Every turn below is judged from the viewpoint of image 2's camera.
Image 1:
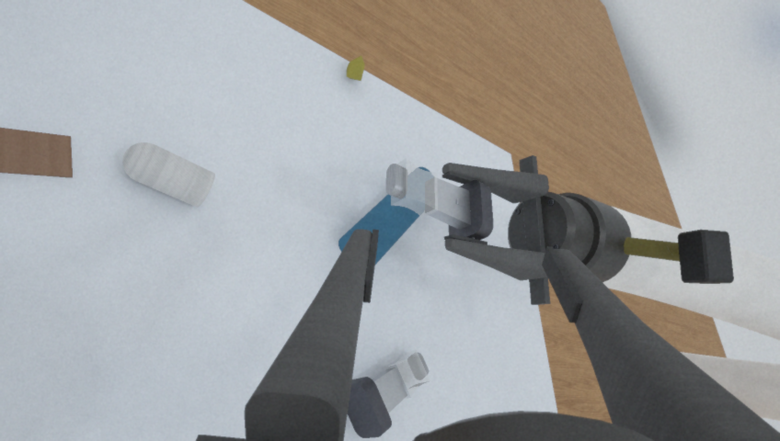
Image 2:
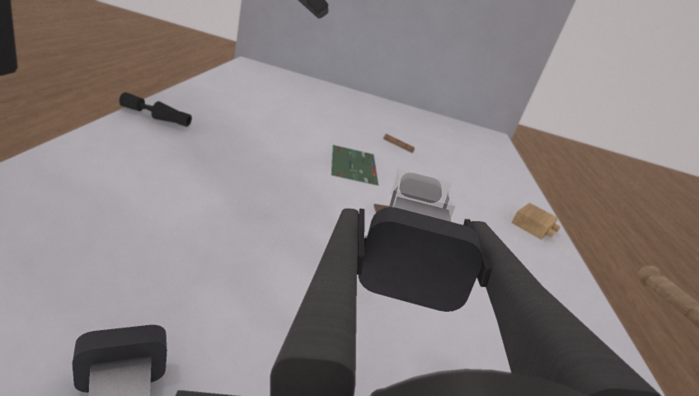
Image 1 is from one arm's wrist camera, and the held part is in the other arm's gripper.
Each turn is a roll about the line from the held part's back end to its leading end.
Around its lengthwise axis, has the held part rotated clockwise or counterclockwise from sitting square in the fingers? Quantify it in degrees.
clockwise, 6 degrees

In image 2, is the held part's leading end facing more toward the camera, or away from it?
away

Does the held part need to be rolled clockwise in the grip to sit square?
no
